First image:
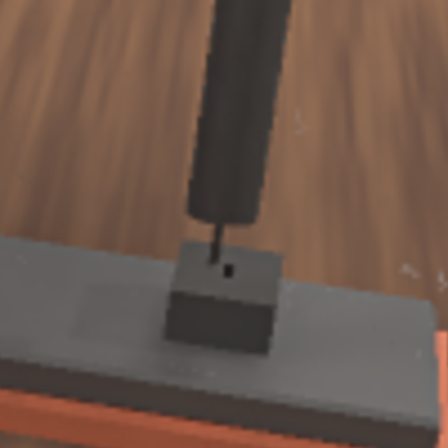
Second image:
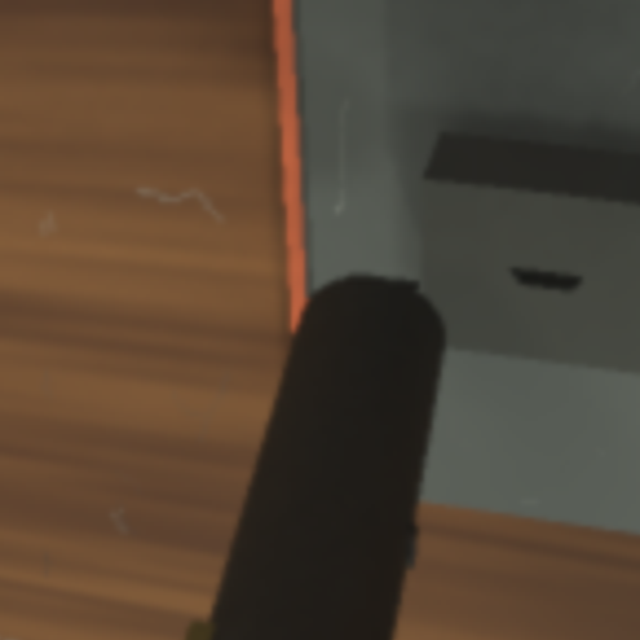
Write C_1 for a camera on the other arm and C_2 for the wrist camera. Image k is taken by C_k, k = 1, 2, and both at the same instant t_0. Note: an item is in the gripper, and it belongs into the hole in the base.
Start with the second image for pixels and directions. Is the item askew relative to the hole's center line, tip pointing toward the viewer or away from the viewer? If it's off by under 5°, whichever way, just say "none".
none
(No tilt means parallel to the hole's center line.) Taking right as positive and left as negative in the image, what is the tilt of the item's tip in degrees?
-4.5°
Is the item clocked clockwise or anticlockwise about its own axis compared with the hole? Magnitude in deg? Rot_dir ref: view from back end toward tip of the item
Clockwise, 1.5°
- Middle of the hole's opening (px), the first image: [228, 271]
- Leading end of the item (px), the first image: [214, 260]
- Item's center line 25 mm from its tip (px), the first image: [247, 40]
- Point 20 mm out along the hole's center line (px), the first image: [253, 109]
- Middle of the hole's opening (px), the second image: [546, 280]
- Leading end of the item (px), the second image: [383, 284]
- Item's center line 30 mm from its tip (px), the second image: [300, 636]
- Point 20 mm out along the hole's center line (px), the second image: [496, 482]
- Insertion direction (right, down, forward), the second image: [0.31, -0.70, 0.64]
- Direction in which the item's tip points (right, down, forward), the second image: [0.23, -0.71, 0.67]
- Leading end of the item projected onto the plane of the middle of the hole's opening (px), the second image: [399, 241]
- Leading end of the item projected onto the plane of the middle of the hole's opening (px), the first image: [208, 300]
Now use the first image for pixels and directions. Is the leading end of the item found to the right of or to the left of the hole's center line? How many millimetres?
Left, 1.7 mm
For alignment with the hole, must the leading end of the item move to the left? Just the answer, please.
No
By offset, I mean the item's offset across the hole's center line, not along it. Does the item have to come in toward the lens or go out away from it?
out
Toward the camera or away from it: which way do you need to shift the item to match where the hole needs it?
Away
